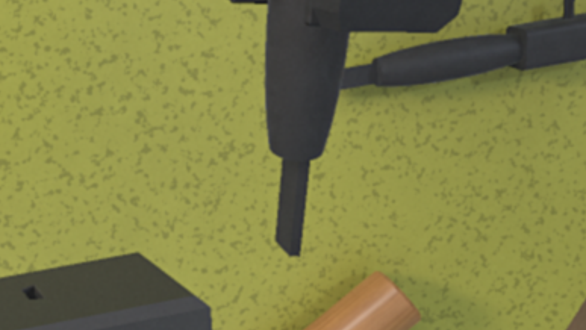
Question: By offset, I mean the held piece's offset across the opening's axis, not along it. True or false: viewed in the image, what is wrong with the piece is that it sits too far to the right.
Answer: True

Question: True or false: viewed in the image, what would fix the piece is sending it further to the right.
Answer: False

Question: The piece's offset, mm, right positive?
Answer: 29.7 mm

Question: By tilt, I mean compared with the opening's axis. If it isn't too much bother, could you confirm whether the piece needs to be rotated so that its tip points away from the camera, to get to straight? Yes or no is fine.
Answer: No

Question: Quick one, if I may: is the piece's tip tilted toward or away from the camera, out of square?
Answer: Away

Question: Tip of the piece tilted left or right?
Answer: Left

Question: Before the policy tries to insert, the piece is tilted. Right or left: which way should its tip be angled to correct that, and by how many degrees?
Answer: Right, 5 degrees

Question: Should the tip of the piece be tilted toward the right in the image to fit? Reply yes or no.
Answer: yes

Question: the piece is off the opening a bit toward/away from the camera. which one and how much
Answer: away, 3.3 mm

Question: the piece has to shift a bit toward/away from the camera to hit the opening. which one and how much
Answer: toward, 3.3 mm

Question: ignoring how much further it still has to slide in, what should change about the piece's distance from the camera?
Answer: make it closer
